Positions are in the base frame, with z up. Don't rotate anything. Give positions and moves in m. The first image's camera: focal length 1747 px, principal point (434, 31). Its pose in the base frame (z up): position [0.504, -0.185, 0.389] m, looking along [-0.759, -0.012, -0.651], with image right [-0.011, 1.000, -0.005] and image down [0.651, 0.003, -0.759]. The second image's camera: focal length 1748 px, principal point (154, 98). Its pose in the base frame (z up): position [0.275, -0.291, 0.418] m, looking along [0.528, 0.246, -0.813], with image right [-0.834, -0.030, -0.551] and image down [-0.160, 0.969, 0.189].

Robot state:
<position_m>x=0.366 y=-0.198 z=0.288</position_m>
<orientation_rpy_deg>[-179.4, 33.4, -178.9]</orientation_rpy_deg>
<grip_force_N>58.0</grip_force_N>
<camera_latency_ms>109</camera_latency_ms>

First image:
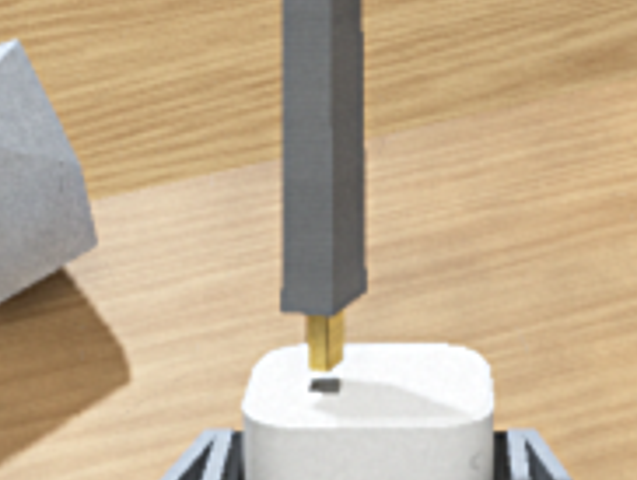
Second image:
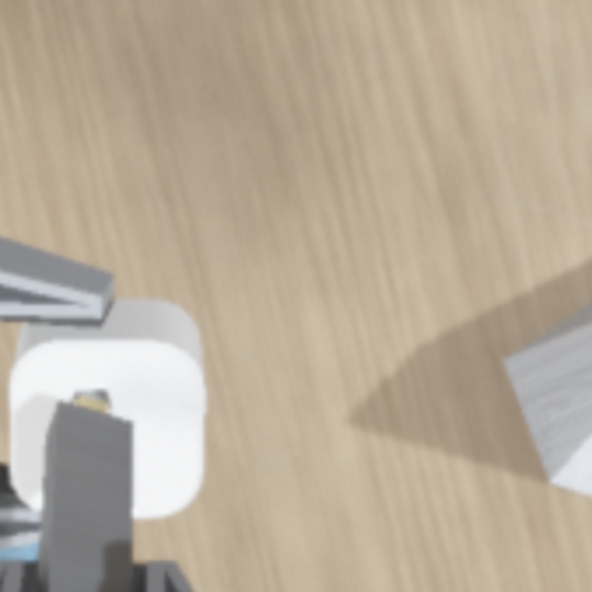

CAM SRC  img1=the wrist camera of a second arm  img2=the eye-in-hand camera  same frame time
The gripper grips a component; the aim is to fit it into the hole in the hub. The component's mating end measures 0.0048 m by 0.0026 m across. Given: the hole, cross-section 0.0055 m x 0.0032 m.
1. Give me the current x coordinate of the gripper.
0.366
